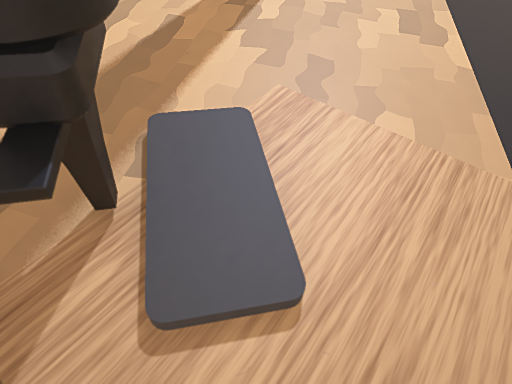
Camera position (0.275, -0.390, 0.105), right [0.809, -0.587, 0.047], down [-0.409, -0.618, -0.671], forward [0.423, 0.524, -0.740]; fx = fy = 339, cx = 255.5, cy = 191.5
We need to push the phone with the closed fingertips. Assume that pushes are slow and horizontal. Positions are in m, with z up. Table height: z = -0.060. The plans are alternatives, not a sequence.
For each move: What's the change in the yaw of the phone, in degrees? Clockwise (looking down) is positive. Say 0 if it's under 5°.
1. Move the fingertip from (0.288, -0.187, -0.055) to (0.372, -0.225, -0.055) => 29
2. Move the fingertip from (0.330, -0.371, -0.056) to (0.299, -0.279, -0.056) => 22
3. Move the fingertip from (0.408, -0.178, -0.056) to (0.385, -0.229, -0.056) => 6
